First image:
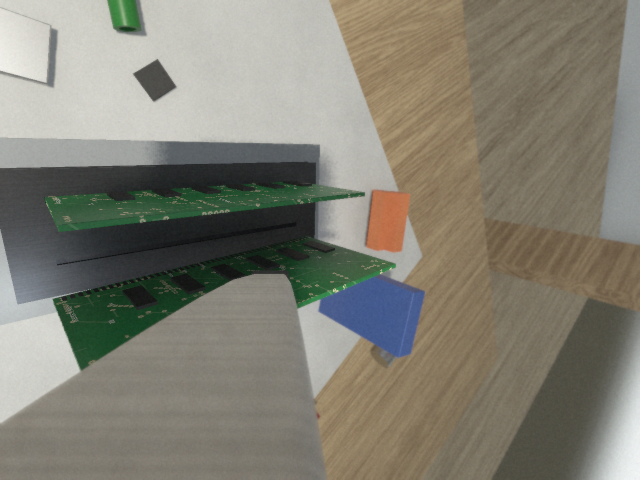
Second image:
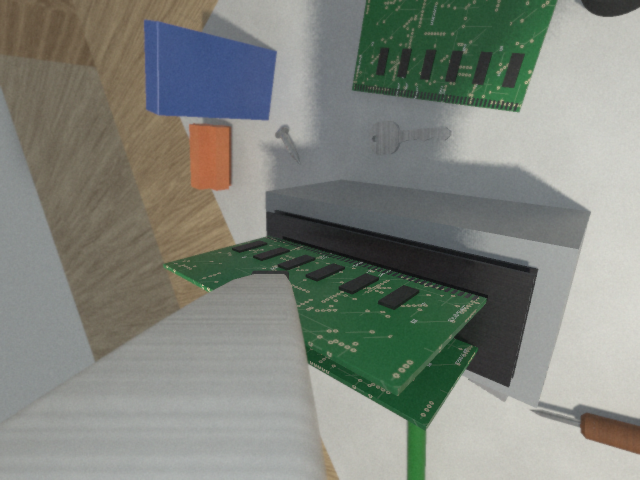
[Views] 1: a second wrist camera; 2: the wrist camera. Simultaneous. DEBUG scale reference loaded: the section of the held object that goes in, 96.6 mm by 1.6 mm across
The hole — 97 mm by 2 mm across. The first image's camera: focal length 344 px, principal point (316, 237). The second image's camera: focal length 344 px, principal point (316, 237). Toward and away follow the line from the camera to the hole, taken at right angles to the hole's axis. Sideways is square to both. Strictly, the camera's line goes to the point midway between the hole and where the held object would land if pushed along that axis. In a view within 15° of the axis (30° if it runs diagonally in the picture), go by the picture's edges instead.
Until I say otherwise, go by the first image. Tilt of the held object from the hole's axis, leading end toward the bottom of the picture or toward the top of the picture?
Down
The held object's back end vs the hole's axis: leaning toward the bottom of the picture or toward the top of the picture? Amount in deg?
Up, 1.8°
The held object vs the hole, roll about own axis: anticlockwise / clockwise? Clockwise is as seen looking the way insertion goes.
Anticlockwise
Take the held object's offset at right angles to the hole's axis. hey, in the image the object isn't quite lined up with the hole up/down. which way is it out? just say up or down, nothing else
down
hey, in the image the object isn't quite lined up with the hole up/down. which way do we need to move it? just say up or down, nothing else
up
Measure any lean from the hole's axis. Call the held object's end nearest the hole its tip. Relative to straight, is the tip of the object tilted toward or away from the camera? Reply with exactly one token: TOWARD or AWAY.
TOWARD
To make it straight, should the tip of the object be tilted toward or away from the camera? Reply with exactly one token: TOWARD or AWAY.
AWAY
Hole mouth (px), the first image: (202, 239)
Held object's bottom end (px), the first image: (209, 261)
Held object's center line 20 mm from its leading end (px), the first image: (236, 276)
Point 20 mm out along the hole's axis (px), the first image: (223, 251)
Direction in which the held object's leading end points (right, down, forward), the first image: [-0.68, -0.21, 0.71]
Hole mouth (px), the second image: (364, 261)
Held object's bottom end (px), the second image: (352, 261)
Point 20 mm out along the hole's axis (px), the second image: (335, 275)
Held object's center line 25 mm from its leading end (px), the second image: (306, 280)
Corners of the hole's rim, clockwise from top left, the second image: (285, 236), (481, 293), (480, 298), (285, 240)
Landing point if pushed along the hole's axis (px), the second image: (371, 252)
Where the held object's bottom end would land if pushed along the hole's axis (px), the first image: (195, 252)
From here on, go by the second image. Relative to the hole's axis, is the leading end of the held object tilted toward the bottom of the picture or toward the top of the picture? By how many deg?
Down, 1.4°
